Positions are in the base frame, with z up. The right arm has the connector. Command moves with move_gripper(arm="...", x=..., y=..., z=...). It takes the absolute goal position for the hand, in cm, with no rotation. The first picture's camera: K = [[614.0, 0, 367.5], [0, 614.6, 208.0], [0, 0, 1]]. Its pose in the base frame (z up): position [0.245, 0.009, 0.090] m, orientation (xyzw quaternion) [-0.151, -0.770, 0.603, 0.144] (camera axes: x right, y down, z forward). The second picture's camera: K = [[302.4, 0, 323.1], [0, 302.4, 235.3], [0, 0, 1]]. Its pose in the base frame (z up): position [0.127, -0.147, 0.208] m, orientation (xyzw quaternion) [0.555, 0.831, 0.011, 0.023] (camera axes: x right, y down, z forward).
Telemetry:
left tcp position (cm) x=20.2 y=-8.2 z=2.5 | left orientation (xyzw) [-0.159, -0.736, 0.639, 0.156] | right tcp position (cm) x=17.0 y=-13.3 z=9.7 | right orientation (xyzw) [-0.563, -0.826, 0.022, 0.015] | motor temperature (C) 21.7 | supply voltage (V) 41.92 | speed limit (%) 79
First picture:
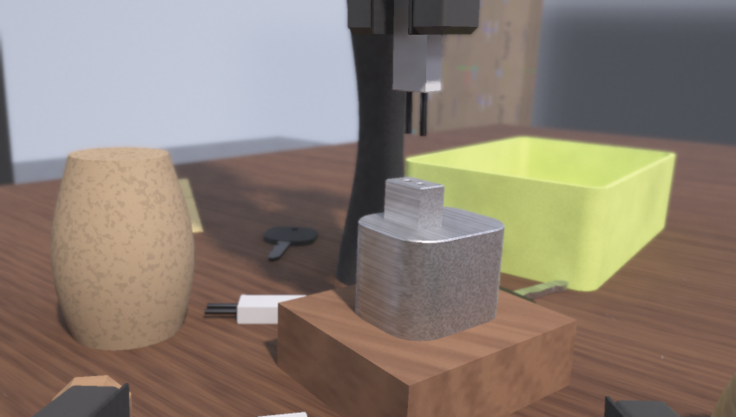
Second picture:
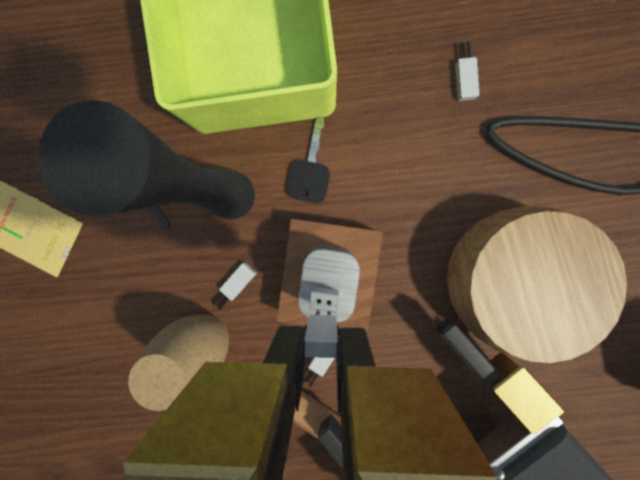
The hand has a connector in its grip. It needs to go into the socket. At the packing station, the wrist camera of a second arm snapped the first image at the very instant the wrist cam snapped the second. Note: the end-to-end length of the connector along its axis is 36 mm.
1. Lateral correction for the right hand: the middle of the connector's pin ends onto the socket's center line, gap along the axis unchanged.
move_gripper(arm="right", x=16.9, y=-13.4, z=9.7)
